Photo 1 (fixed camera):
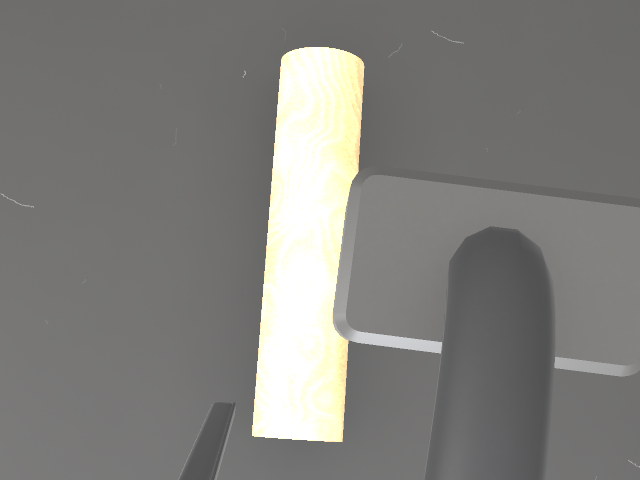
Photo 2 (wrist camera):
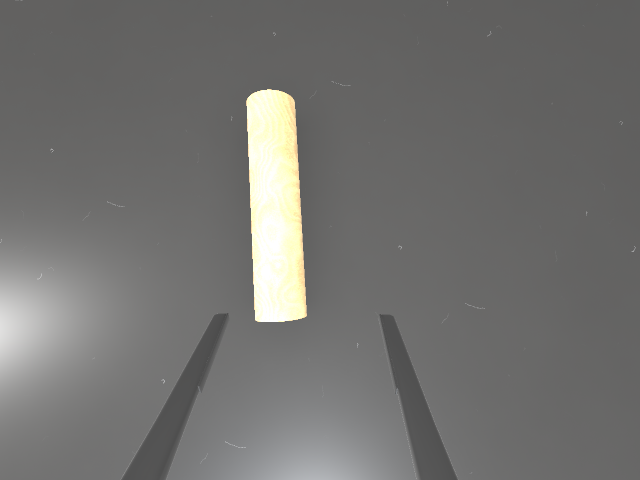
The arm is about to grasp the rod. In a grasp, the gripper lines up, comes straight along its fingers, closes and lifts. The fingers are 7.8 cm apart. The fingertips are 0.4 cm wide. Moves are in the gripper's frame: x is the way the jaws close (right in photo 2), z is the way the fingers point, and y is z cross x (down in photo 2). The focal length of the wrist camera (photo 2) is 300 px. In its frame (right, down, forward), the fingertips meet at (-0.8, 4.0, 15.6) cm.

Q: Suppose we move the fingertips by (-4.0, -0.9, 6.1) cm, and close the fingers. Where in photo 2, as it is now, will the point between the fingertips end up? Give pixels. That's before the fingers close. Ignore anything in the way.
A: (250, 242)

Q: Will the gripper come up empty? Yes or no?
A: No

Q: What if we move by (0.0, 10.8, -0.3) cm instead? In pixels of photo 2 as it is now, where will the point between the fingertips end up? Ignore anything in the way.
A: (308, 437)

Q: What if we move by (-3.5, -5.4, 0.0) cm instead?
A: (218, 222)
